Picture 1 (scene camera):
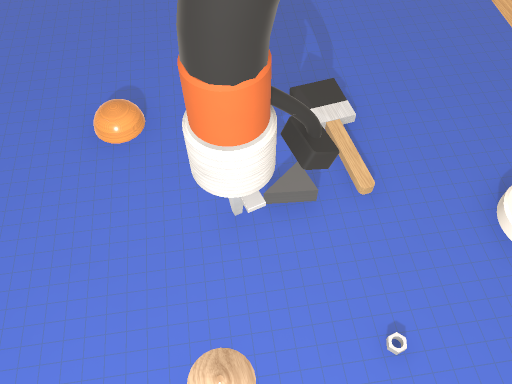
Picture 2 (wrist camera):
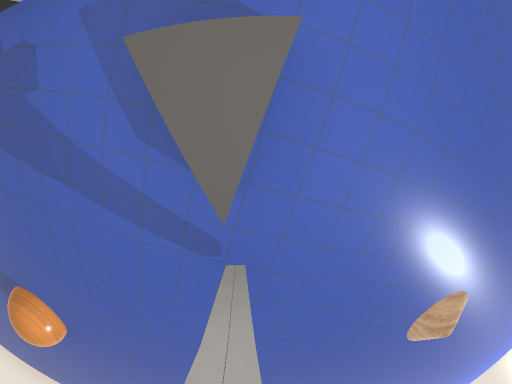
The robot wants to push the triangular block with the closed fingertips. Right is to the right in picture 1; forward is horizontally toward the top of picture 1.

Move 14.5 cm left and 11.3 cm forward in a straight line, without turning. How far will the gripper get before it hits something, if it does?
About 17.2 cm
